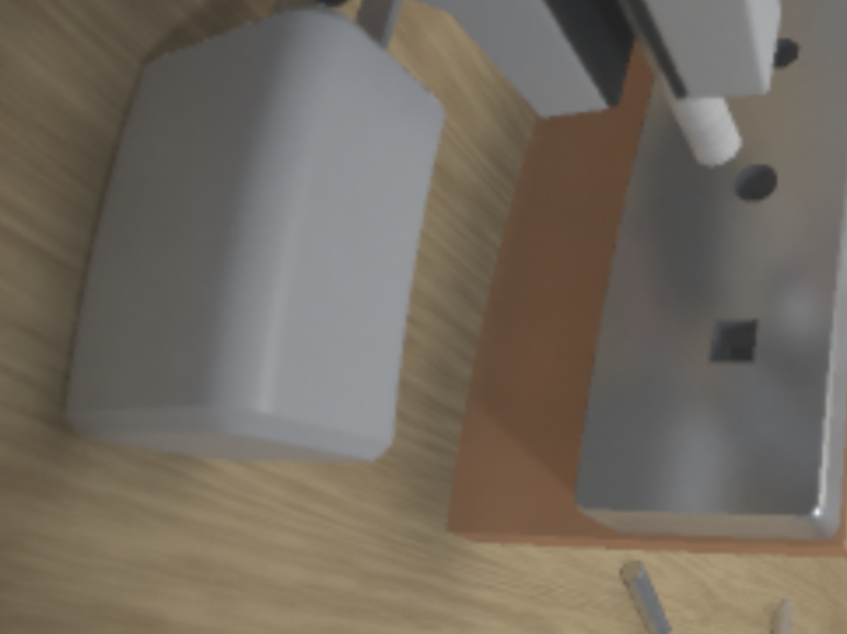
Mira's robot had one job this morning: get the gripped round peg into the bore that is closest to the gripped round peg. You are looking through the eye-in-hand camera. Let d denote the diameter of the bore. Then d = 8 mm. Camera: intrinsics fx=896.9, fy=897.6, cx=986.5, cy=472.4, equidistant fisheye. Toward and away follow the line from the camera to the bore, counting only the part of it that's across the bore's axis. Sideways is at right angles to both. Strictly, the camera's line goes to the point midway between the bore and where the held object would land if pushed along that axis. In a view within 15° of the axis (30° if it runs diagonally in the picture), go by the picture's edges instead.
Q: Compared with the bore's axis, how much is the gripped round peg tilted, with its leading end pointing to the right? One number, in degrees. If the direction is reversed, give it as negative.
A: 0.5

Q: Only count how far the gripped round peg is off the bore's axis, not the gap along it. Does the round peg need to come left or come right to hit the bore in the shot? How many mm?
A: Right, 3.4 mm

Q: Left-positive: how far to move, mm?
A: -3.4 mm

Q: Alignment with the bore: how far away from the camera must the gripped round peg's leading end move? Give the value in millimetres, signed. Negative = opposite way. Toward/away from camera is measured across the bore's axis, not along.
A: 7.7

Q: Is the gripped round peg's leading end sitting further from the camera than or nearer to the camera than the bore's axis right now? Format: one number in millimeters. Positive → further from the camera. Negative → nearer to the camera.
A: -7.7
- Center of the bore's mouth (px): x=755, y=182
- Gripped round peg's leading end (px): x=716, y=146
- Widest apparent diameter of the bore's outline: 46 px
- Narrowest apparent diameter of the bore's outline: 36 px
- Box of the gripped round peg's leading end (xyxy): [694, 127, 740, 165]
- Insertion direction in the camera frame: [0.00, 0.26, 0.97]
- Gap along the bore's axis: 23.0 mm
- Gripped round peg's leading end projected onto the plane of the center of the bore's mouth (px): x=752, y=223
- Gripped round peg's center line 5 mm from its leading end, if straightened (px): x=708, y=126
